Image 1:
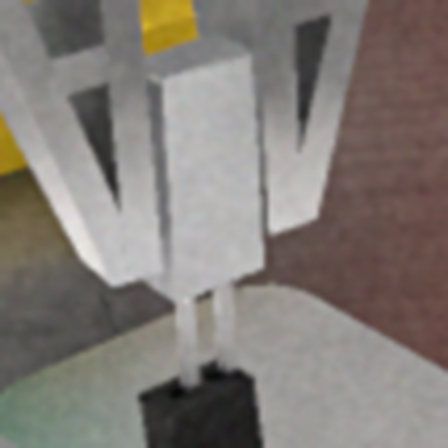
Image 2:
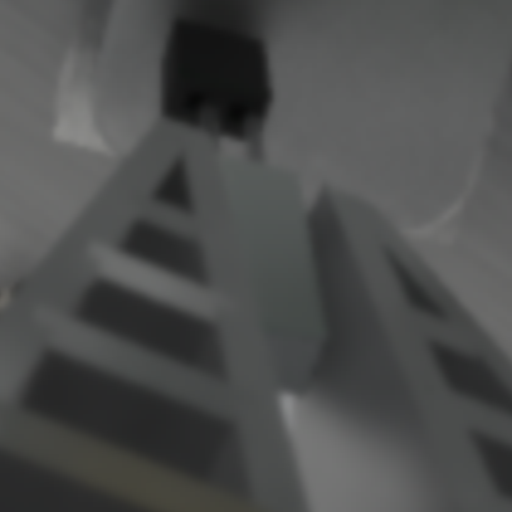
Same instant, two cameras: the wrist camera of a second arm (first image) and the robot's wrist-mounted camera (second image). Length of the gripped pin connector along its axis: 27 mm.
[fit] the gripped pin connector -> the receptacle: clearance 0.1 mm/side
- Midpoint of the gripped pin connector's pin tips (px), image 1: (208, 375)
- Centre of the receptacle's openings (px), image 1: (195, 382)
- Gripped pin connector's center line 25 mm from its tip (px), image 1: (191, 84)
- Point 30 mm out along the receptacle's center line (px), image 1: (141, 24)
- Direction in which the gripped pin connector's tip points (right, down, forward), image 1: [0.08, 0.88, 0.48]
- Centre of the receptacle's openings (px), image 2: (217, 108)
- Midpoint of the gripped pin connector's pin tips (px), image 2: (230, 116)
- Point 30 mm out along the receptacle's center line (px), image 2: (234, 341)
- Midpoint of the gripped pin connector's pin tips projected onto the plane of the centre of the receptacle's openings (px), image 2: (229, 115)
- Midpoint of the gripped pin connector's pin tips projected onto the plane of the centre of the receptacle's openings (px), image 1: (209, 378)

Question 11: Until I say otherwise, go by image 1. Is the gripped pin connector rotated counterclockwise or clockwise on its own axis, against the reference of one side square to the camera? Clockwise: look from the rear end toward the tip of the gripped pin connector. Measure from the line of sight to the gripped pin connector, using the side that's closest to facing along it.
Counterclockwise

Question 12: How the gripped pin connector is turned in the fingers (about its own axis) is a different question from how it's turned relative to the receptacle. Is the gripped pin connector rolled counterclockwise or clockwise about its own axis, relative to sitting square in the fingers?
Counterclockwise

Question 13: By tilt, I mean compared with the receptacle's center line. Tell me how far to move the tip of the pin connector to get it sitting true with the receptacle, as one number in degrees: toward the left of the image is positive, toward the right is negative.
-4.2°

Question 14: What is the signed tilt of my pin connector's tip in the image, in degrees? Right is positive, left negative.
-4.2°
